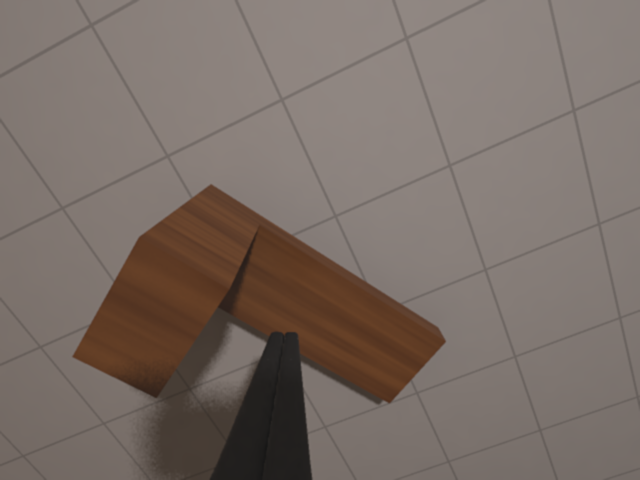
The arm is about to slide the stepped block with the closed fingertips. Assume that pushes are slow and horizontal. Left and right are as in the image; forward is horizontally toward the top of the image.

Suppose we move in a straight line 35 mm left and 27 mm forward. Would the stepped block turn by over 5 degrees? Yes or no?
No

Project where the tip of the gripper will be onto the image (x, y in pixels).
(180, 283)

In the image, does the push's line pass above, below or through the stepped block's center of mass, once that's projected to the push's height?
Through it

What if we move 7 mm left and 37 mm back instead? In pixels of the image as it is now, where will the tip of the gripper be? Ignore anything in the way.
(271, 427)

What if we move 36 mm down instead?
(290, 302)

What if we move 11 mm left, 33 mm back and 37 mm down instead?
(270, 361)

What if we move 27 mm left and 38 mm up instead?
(178, 430)
